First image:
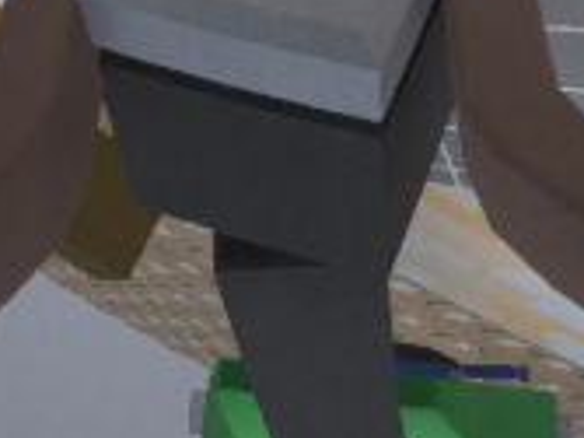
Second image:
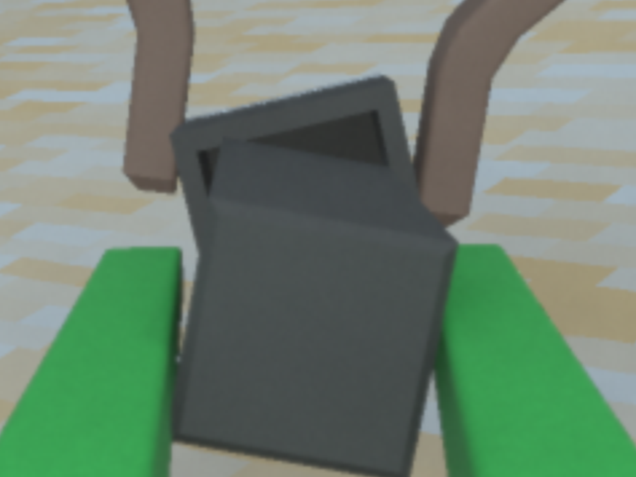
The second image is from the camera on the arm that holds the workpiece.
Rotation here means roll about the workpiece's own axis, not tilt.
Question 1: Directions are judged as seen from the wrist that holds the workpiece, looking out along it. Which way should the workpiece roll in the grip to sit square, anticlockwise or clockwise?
anticlockwise
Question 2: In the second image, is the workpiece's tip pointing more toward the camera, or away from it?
away
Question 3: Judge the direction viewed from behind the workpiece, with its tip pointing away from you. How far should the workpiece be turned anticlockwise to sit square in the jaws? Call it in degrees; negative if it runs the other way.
11
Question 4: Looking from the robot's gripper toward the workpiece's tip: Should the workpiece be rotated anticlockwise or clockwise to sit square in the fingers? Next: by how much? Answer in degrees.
11° anticlockwise
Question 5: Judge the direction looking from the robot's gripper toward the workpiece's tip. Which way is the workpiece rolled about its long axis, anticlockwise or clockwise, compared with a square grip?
clockwise
